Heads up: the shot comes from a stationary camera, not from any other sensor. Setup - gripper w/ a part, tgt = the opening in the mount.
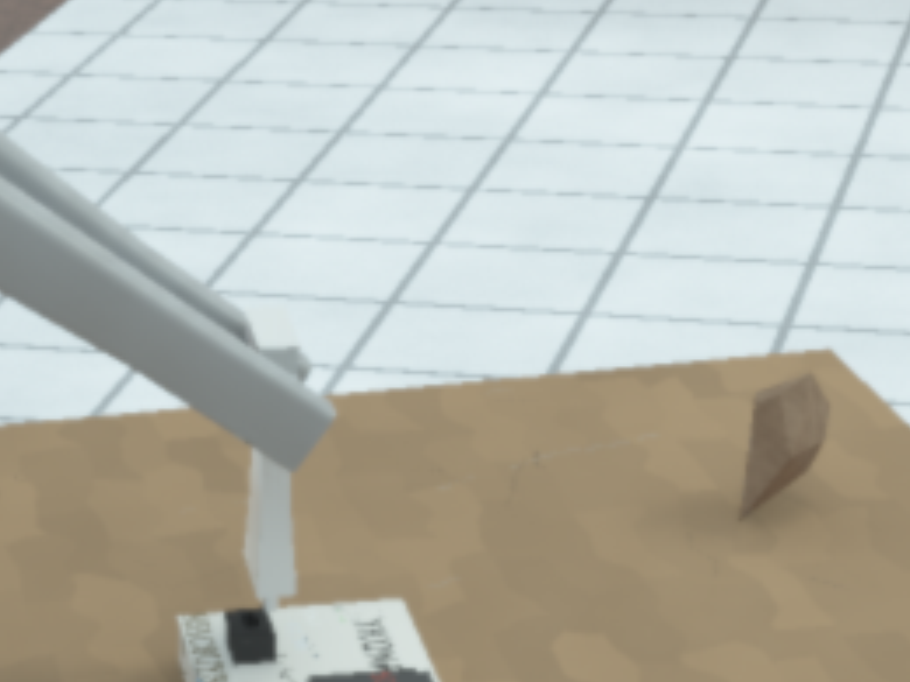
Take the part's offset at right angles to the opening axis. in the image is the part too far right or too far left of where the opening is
too far right
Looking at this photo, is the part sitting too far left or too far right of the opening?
It's sitting too far right.
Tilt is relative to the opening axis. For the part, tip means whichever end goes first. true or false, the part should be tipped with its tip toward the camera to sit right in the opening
true
